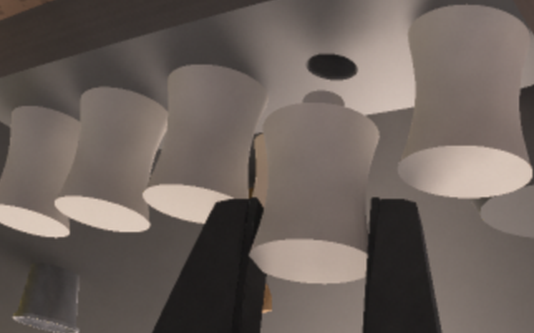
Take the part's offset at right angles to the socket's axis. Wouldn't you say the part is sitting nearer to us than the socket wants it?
No
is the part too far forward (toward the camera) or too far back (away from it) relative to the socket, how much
too far back, 2.3 mm
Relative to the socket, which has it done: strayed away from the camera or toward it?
away
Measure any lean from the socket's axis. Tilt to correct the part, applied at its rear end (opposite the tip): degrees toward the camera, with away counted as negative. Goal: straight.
-5°
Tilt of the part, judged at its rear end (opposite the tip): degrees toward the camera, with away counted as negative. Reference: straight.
5°
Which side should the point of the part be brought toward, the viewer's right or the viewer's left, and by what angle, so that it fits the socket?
The viewer's right, 2°
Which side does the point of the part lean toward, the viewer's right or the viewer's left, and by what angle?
The viewer's left, 2°
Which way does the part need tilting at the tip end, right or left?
Right
